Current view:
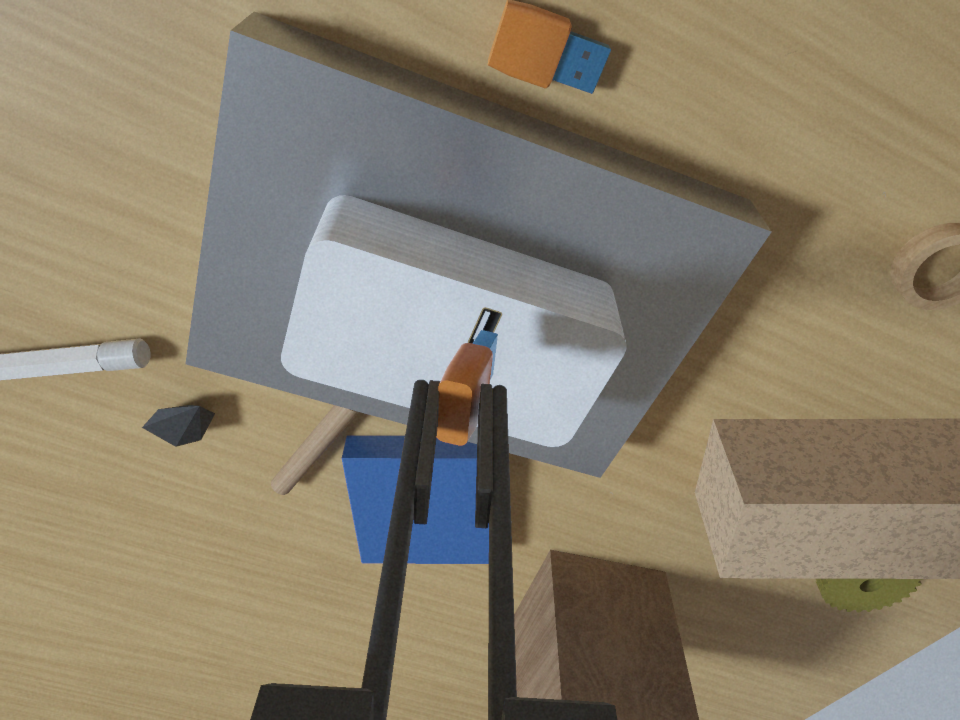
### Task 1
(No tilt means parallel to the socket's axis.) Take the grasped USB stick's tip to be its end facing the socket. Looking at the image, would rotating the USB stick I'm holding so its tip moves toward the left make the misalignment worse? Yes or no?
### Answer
No
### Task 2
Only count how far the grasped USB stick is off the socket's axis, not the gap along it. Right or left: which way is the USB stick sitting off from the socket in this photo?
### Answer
right
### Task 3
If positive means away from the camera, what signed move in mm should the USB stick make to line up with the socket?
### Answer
+2.0 mm
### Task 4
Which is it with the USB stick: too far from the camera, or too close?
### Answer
Too close to the camera, 2.0 mm.
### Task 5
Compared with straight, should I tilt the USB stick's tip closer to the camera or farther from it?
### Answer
Closer to the camera.
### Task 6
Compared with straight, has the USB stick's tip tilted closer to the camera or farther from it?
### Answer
Farther from the camera.
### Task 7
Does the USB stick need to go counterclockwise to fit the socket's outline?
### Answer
No
